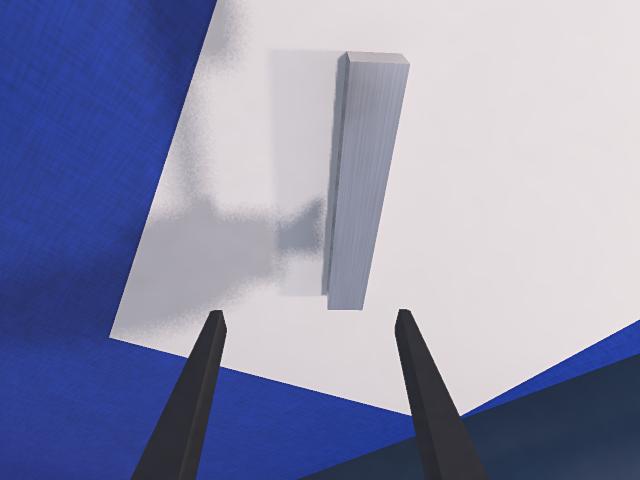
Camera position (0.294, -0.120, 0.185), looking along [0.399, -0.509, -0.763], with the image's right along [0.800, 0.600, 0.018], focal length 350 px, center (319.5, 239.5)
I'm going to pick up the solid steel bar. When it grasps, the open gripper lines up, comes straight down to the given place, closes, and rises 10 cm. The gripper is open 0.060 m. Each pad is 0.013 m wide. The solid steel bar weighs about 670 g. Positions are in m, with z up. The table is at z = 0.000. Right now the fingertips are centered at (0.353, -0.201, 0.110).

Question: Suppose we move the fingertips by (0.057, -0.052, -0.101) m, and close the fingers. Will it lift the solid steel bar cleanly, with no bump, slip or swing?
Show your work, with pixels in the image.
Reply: Open fingertips: (291, 267) and (375, 267)
Their height above the table: 0.009 m
Way in: clear.
The fingers overlap it by 0.010 m from their tips.
Width at the pads: 0.027 m
Once gripped, the pads press on it about 5° from head-on.
Weight: about 670 g
Center of mass: (356, 209), 0.051 m horizontally from the middle of where it's gripped
That's more twist than the pads can resist.
Answer: No

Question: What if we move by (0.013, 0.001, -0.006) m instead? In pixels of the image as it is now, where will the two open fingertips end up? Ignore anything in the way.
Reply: (261, 317) and (420, 316)

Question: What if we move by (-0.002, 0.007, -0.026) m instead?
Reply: (240, 254) and (393, 254)
